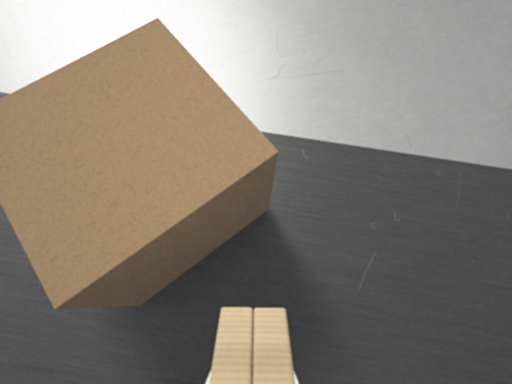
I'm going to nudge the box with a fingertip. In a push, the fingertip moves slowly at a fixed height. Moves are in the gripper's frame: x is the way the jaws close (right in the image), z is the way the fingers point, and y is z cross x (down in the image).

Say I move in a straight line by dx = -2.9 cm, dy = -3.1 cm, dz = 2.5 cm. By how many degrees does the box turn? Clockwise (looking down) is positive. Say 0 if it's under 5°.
0

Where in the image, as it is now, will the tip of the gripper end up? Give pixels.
(183, 207)
